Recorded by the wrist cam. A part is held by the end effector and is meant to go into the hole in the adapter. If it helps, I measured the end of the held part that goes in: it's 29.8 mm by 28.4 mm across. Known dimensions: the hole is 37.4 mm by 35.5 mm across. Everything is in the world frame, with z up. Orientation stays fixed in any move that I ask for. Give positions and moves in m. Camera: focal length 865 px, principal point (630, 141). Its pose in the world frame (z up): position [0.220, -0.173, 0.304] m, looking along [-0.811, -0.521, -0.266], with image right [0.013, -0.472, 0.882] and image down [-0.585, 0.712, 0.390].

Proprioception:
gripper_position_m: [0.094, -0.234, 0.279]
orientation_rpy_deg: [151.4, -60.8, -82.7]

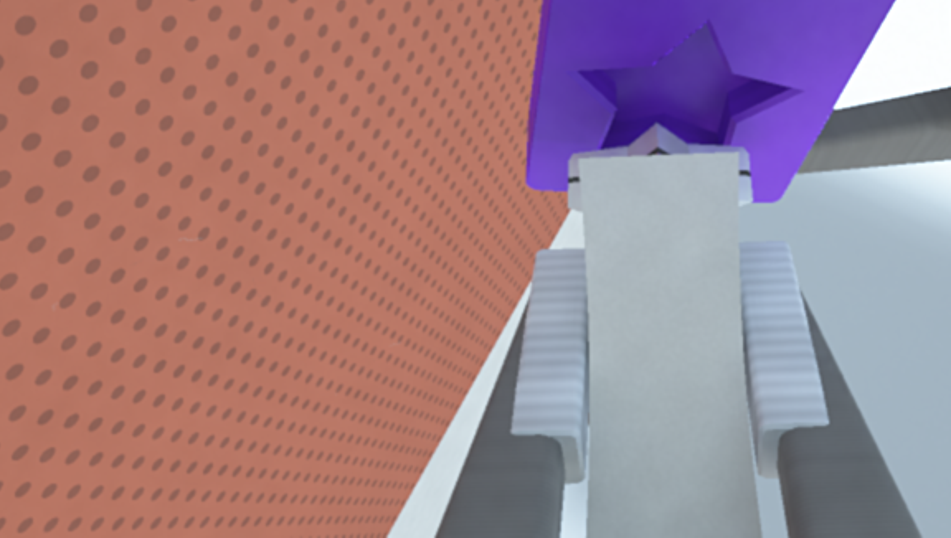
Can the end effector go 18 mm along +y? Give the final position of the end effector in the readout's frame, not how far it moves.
[0.094, -0.216, 0.279]

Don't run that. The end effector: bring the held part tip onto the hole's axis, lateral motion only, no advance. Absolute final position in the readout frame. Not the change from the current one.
[0.099, -0.236, 0.282]
